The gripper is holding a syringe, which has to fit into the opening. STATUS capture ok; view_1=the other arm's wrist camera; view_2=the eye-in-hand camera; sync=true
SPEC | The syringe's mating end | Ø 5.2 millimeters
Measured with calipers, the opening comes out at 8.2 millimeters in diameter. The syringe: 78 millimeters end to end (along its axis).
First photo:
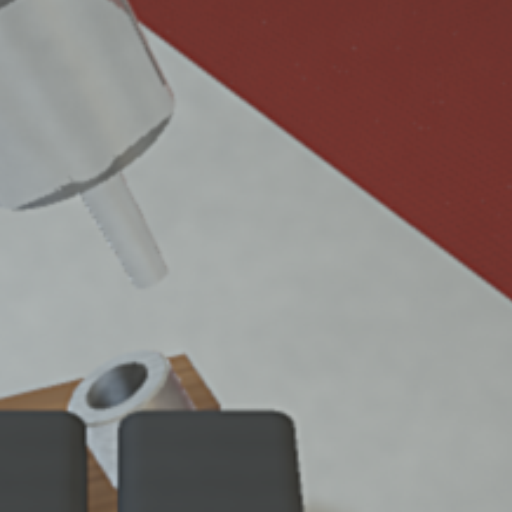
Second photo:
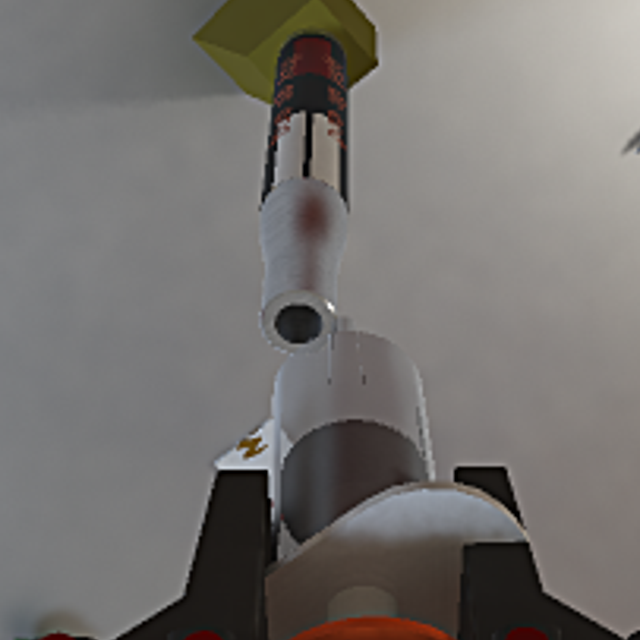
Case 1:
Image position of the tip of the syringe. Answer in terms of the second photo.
(343, 327)
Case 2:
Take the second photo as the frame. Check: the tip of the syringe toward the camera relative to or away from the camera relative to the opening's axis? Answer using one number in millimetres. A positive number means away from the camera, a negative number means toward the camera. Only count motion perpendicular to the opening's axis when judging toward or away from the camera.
-7.0
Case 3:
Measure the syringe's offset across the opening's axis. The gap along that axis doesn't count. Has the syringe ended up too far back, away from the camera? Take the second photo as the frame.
No
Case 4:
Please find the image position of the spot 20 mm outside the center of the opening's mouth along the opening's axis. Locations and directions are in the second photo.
(295, 393)
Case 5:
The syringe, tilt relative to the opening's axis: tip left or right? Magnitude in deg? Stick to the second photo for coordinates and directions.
2.1° left
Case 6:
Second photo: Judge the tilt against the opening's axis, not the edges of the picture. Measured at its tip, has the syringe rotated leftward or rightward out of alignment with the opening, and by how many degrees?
Leftward, 2.1°
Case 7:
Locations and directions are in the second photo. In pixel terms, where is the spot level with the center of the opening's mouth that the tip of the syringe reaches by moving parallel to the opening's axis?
(343, 290)
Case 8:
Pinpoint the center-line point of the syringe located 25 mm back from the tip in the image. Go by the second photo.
(349, 421)
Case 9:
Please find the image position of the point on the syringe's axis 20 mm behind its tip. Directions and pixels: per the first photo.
(69, 127)
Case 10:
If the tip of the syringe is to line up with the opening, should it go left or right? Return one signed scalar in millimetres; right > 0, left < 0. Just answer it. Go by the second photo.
-7.3
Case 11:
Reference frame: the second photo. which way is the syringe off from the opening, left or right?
right
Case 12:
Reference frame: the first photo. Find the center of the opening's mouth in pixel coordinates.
(116, 385)
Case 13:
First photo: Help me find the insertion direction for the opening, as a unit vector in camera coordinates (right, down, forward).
[0.46, 0.70, 0.55]
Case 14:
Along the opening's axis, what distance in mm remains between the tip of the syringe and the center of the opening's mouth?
11.4 mm
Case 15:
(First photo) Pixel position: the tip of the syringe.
(151, 276)
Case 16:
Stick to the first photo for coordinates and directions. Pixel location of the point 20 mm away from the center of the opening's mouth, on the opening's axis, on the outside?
(33, 251)
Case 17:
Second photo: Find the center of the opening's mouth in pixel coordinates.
(298, 324)
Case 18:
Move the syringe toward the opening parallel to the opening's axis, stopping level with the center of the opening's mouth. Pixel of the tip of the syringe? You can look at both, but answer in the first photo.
(195, 354)
